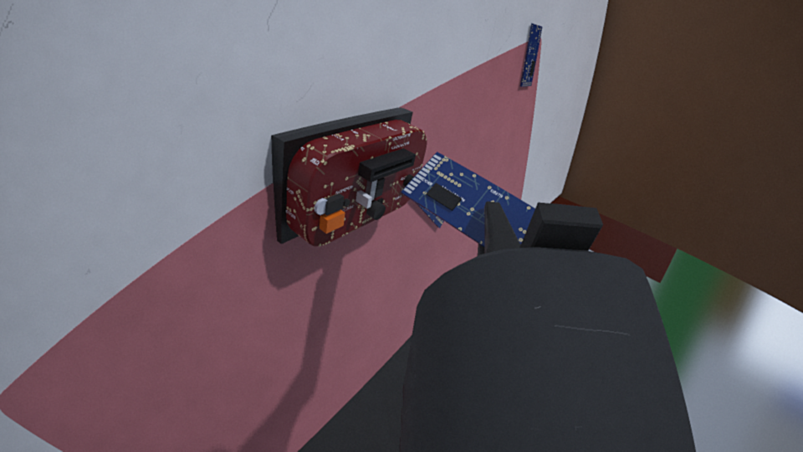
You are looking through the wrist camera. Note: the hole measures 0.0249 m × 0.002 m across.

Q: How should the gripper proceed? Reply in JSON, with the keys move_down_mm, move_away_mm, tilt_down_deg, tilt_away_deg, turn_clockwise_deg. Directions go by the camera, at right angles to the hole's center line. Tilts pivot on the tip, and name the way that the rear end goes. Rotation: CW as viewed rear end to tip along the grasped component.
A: {"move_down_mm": 3.3, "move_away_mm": -6.4, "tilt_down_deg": -2, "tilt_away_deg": 0, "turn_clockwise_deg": 37}

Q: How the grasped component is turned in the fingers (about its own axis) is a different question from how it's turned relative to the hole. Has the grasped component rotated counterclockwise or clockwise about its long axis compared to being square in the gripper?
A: counterclockwise

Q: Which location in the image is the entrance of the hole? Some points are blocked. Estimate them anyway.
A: [394, 167]

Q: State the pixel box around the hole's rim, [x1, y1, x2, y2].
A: [373, 158, 412, 176]

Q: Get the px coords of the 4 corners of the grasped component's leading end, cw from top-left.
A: [436, 151], [437, 153], [401, 193], [400, 191]

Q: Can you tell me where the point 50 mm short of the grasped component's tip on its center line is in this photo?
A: [519, 233]

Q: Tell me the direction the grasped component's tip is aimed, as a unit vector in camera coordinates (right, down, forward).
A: [-0.74, -0.51, 0.43]

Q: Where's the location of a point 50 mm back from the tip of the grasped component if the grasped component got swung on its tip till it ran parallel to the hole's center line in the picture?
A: [522, 228]

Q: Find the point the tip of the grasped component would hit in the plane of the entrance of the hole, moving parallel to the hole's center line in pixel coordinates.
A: [404, 164]

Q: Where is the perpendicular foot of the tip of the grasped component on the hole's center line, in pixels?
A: [409, 175]
